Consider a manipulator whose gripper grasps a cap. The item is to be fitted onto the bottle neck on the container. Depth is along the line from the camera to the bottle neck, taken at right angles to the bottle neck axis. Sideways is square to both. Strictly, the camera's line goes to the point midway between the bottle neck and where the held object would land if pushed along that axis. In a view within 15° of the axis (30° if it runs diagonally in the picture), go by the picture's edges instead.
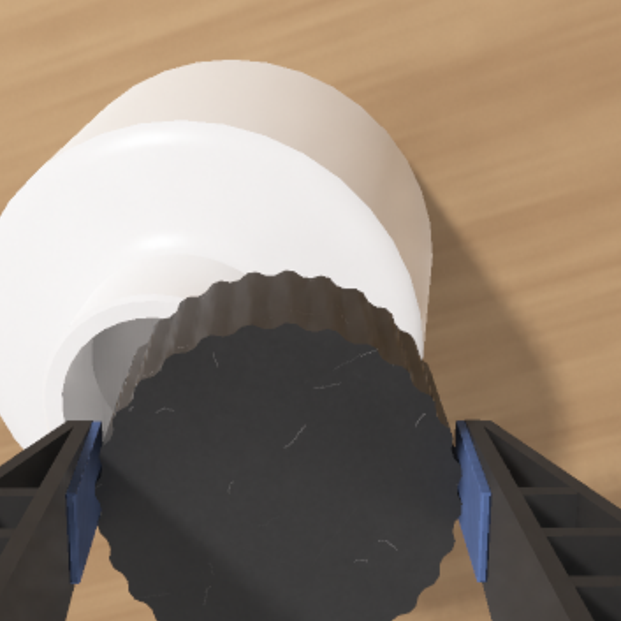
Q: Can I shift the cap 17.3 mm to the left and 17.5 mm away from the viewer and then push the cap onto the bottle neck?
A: Not yet. Swing the cap's back end 5° to the left and 9° away from the viewer, pivoting on its leading end. Then make that move, and slide it straight on.

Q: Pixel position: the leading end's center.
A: (279, 425)

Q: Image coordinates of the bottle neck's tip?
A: (161, 412)

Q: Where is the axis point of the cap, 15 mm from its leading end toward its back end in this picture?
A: (279, 466)

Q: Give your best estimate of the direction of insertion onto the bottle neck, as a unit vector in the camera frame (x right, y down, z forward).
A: [0.12, -0.39, 0.91]

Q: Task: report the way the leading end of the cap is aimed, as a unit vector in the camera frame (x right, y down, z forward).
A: [-0.02, -0.29, 0.96]

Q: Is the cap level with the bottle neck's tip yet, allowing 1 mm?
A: No

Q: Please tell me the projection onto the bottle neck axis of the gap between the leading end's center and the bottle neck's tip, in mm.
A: 22.5

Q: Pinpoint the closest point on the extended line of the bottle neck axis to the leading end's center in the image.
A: (128, 480)

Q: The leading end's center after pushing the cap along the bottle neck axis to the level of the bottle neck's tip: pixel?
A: (298, 360)

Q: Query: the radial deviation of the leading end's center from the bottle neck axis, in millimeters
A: 24.6
